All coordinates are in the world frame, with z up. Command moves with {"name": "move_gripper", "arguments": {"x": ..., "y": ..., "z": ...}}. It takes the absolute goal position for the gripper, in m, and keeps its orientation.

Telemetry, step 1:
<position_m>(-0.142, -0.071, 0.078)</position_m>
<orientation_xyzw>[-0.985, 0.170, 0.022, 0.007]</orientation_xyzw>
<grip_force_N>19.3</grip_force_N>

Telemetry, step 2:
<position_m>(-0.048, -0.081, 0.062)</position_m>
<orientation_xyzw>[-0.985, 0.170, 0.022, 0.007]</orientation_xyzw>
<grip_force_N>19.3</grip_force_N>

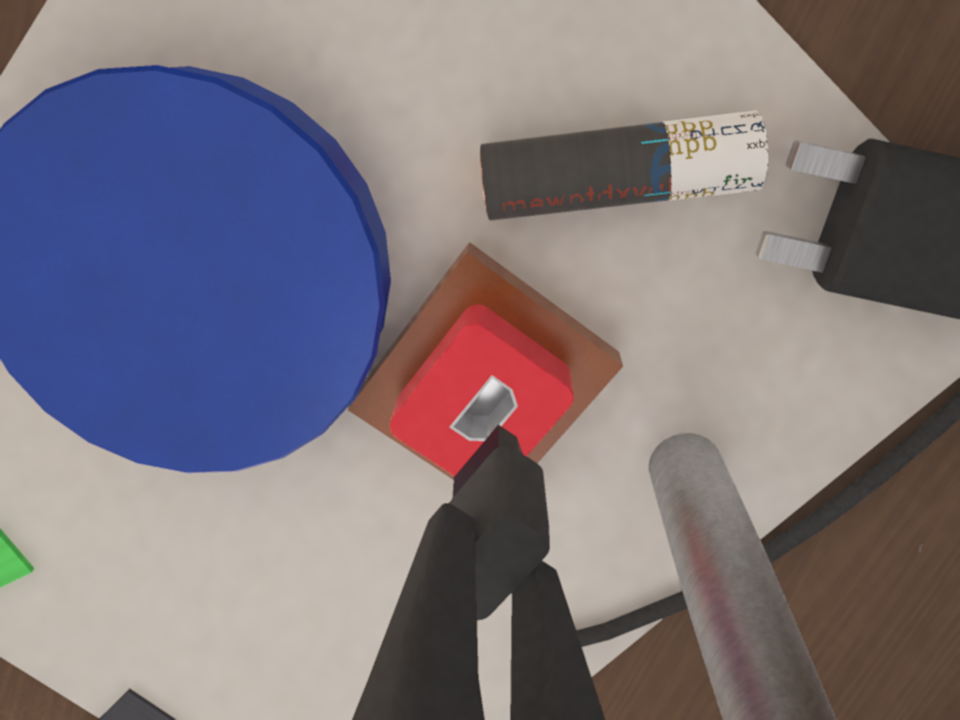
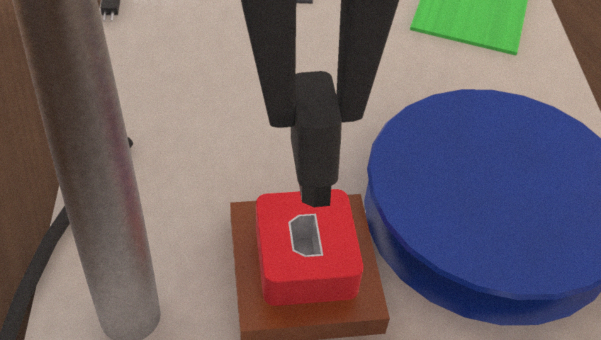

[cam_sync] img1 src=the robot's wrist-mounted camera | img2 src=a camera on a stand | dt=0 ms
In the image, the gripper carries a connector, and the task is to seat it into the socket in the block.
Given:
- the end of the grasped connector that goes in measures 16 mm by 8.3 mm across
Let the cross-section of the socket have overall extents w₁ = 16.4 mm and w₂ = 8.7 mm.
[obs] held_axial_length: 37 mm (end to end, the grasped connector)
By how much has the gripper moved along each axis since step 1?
(0.094, -0.010, -0.016)
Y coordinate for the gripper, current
-0.081 m
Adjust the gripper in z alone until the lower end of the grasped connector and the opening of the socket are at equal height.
{"name": "move_gripper", "arguments": {"x": -0.048, "y": -0.081, "z": 0.032}}
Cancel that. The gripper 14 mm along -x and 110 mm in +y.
{"name": "move_gripper", "arguments": {"x": -0.062, "y": 0.029, "z": 0.062}}
